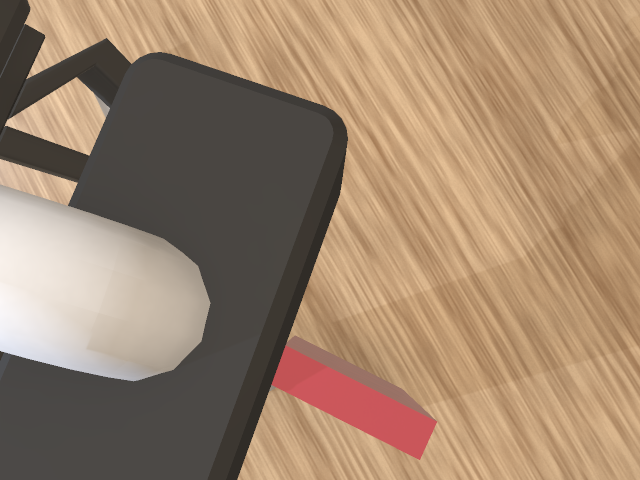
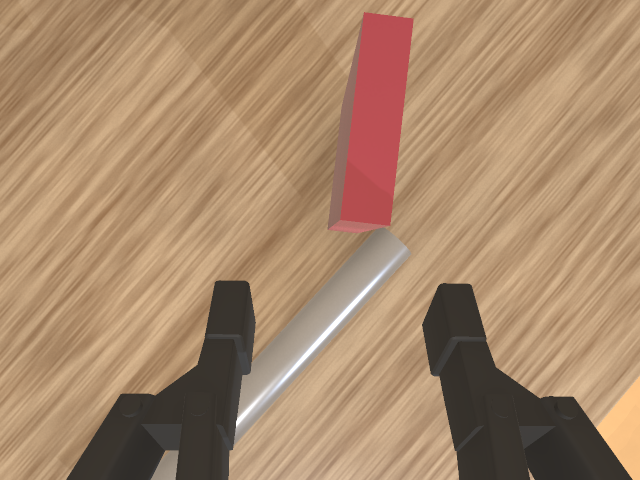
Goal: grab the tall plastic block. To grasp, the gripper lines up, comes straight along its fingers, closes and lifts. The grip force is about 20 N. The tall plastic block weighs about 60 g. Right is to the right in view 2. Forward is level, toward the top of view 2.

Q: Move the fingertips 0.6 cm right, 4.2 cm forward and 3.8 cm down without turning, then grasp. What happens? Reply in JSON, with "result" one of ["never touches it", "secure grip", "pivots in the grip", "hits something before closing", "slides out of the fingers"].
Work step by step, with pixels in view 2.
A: Open fingertips: [282, 181] and [417, 184]
Their height above the table: 3.4 cm
Way in: clear.
The fingers overlap it by 3.3 cm from their tips.
Width at the pads: 1.5 cm
Once gripped, the pads press on it head-on.
Weight: about 60 g
Center of mass: [359, 151]
The pads can hold that.
Answer: {"result": "secure grip"}

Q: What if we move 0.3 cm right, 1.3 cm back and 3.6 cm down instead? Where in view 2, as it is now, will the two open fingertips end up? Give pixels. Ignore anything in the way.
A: [272, 323] and [410, 324]

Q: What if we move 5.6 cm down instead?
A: [270, 285] and [392, 286]

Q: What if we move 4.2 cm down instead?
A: [266, 288] and [399, 290]

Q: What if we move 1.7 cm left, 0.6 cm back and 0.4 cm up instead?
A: [191, 327] and [375, 329]
